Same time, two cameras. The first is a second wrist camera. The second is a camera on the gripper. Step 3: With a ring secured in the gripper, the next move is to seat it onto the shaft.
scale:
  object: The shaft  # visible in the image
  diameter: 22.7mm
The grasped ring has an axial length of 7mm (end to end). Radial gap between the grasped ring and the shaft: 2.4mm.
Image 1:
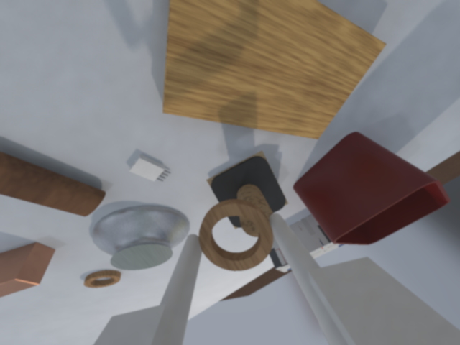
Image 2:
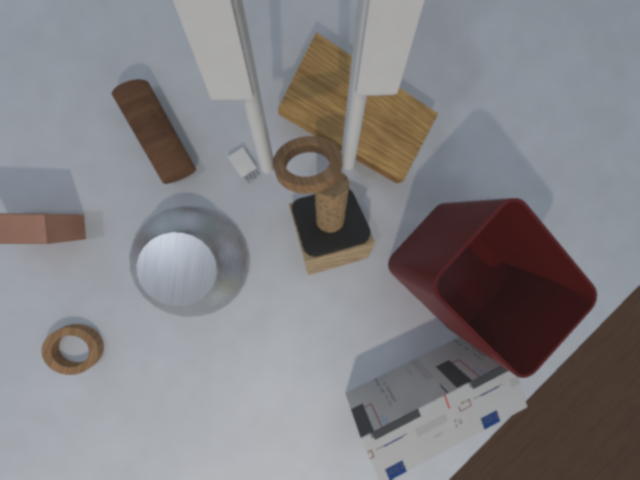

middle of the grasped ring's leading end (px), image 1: (235, 231)
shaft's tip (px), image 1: (257, 221)
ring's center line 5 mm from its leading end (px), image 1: (235, 236)
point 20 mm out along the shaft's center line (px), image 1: (264, 240)
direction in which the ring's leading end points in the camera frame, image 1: [0.05, -0.20, 0.98]
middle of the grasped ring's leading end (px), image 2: (308, 168)
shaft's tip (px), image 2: (331, 182)
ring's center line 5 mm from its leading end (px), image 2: (307, 161)
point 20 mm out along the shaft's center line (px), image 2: (333, 159)
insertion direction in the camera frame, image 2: [0.03, 0.47, 0.88]
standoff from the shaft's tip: 10.9 mm
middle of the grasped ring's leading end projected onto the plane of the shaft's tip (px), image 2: (309, 180)
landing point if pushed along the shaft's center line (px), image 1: (234, 222)
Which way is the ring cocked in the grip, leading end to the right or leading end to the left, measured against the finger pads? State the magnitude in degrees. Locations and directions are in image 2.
3.4° right
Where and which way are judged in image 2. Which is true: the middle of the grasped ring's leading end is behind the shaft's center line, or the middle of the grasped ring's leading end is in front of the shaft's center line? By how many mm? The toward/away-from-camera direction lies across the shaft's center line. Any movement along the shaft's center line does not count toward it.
2.7 mm behind
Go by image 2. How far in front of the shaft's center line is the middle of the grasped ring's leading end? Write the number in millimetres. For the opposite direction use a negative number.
-2.7
